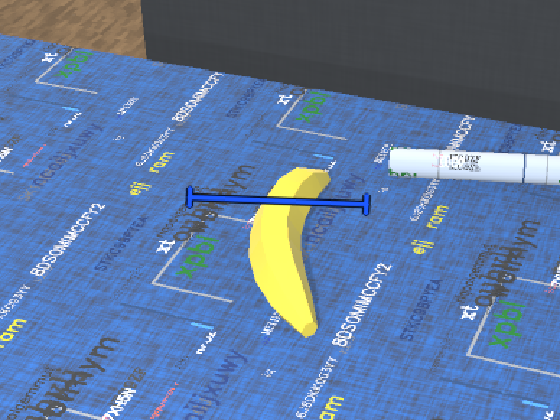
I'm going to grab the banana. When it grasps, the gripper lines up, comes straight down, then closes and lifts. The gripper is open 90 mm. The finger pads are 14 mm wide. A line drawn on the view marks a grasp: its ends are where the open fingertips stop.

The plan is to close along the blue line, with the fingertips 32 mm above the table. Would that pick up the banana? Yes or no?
No
